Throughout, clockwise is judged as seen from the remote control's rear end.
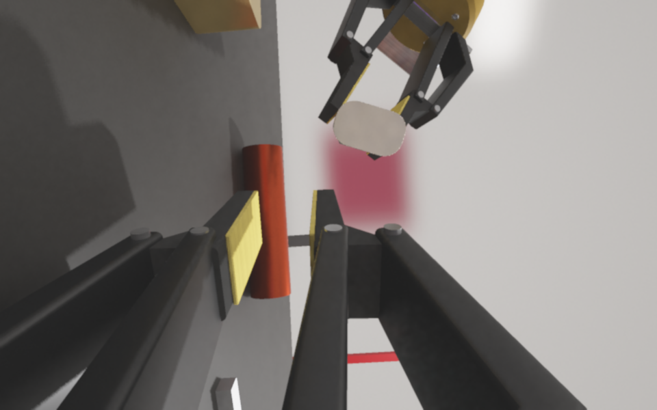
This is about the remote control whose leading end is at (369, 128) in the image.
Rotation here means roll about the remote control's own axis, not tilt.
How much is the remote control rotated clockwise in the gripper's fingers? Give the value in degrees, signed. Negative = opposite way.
20

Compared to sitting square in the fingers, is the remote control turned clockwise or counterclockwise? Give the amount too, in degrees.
20° clockwise

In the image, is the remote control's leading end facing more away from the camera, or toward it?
toward
